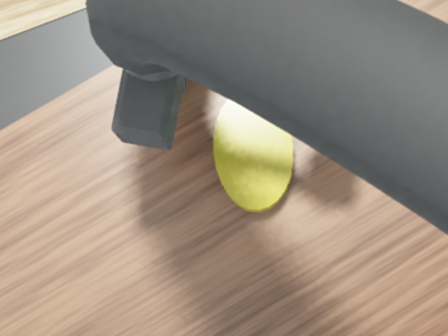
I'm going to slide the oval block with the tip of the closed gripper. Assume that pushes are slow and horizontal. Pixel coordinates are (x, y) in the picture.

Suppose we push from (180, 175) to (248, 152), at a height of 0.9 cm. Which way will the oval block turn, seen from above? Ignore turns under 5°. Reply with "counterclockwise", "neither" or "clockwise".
neither
